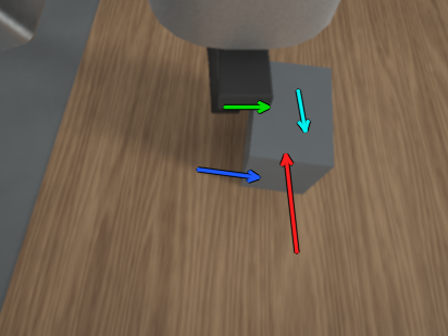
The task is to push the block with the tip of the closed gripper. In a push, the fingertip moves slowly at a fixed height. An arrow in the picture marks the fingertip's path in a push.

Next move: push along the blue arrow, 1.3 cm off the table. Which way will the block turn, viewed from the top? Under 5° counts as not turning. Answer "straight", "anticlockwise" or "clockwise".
anticlockwise
